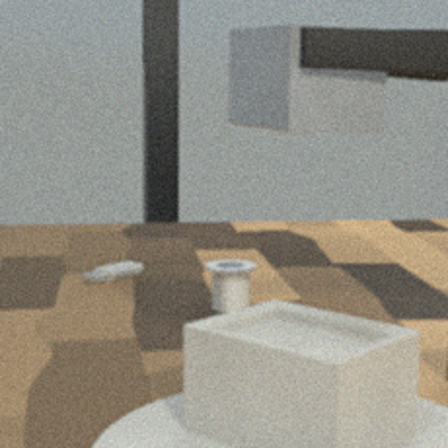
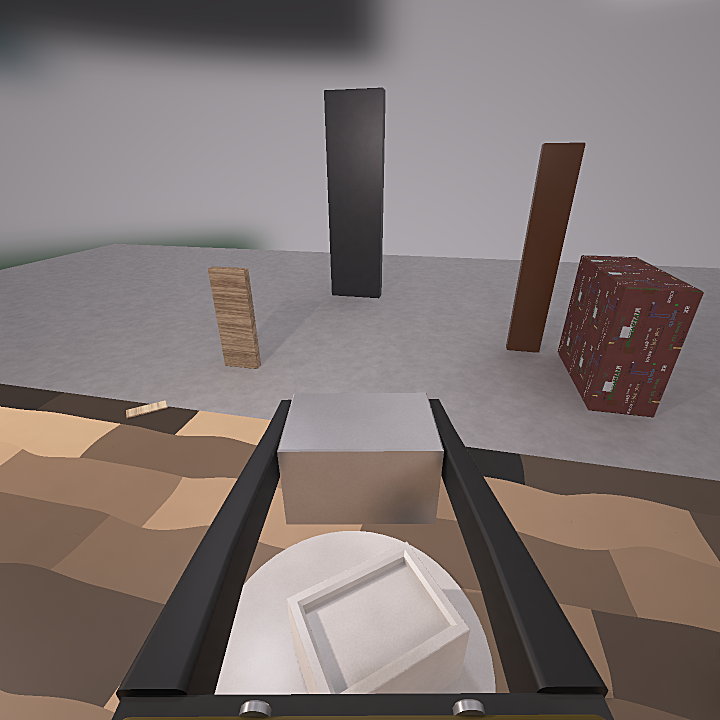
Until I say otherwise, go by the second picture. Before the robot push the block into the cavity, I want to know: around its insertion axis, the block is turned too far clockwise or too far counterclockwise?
Too far clockwise

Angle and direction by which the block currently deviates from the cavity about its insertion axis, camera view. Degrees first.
27.0° clockwise

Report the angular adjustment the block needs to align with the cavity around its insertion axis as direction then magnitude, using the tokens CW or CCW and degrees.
CCW 27.0

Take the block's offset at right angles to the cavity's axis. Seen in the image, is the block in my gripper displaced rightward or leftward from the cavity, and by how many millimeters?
Leftward, 7 mm

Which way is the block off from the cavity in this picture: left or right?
left

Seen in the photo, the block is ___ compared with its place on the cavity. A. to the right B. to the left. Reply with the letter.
B

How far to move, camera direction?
5 mm toward the camera.
